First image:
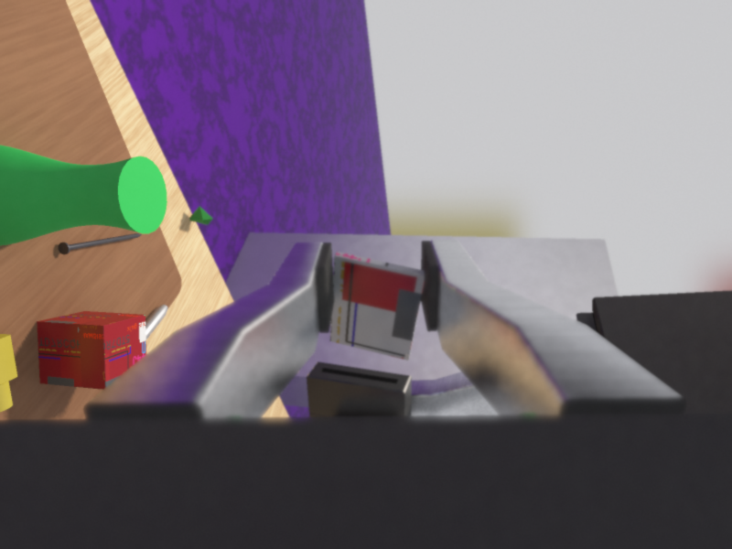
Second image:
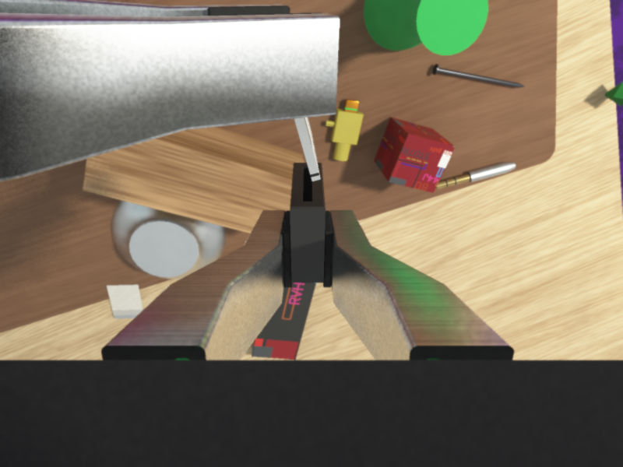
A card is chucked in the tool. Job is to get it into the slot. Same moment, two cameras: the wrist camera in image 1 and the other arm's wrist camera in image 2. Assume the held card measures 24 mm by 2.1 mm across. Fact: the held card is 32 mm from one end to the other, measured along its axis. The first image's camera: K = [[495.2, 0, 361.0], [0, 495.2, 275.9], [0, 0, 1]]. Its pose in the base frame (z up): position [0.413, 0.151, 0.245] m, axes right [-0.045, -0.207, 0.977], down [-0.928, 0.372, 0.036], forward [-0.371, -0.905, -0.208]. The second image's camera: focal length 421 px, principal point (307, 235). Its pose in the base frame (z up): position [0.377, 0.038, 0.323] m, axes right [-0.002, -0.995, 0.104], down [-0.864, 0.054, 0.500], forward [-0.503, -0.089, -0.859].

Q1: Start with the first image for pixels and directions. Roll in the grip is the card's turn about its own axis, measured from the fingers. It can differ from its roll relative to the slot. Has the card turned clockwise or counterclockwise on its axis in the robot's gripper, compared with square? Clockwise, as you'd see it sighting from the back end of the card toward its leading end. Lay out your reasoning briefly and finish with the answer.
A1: Across its leading end, its midline runs from (331, 339) to (409, 358)
Square in the fingers, that would run from (329, 346) to (409, 351)
So it's rolled about 14° clockwise
=> clockwise
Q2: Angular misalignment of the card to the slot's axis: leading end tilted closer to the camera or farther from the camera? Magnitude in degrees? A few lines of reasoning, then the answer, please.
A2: If it were straight, the card would be seen about 60° from end-on
It's seen about 43° from end-on
Its back end leans 60 - 43 = 17° closer to the camera, so its leading end points farther from the camera
=> farther, 17°
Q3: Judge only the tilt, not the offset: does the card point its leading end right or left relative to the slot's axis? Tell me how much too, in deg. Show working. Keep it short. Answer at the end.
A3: Leading end at (369, 348)
30 mm back along its center line: (379, 269)
If it were straight, that would be at (367, 253)
The difference has a component of 11.0 px right
At about 3.74 px/mm, that's 11.0 / 3.74 = 2.9 mm
Its back end leans asin(2.9 / 30) = 6° that way, so its leading end points left
=> left, 6°
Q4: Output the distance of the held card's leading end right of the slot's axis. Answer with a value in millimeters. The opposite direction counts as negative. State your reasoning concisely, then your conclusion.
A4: Leading end at (369, 348), slot at (358, 375)
Gap along the axis ≈ 9.1 mm
Pushed straight in, it lands at (370, 375)
Its miss has a component of 11.7 px right
Scale that way ≈ 3.29 px/mm
Offset = 11.7 / 3.29 = 3.6 mm
=> 3.6
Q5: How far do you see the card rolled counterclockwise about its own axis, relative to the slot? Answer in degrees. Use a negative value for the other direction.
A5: 4
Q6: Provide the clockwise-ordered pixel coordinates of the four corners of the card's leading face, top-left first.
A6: (332, 337), (409, 355), (408, 361), (329, 341)
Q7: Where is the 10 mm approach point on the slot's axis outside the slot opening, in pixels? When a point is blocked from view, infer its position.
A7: (357, 346)
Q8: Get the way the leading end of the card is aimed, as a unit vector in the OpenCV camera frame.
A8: [-0.07, 0.78, 0.62]
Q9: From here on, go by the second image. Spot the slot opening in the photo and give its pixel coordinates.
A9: (307, 182)
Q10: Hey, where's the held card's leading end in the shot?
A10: (312, 155)
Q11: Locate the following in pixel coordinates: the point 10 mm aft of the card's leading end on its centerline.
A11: (302, 121)
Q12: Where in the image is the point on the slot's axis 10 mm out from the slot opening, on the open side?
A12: (307, 148)
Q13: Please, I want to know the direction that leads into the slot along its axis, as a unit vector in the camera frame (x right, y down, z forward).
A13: [0.00, 0.86, 0.52]
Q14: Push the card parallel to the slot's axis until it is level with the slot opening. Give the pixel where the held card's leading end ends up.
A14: (311, 187)
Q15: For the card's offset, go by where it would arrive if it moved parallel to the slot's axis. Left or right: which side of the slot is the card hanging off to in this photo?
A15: right
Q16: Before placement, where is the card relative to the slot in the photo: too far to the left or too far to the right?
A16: It's too far to the right.
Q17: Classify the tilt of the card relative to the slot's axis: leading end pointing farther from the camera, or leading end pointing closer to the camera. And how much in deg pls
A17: farther, 11°
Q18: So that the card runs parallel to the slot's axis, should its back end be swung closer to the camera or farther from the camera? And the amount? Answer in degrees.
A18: farther, 11°
